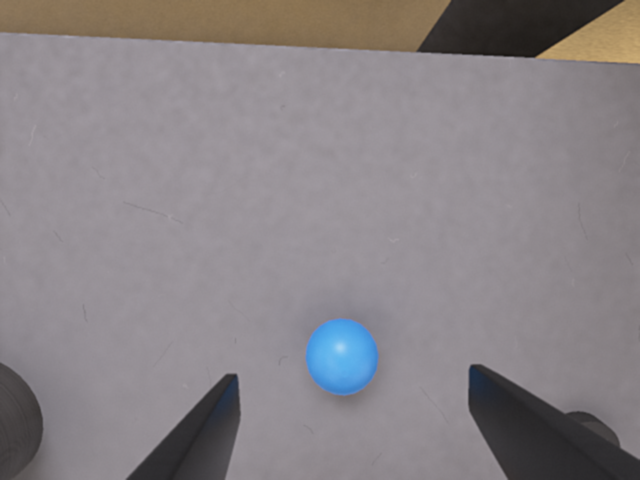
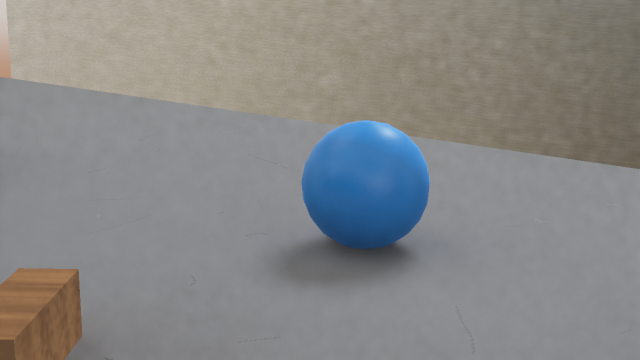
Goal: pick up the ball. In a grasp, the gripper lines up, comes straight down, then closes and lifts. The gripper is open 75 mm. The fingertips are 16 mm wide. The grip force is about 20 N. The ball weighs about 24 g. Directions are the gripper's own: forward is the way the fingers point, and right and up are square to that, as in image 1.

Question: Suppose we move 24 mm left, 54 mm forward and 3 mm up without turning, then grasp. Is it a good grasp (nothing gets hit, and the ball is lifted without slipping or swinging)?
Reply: No

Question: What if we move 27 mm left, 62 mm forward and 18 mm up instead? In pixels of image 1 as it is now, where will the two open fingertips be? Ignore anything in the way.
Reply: (210, 292) and (360, 287)

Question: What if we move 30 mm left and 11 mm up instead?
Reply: (146, 367) and (377, 358)
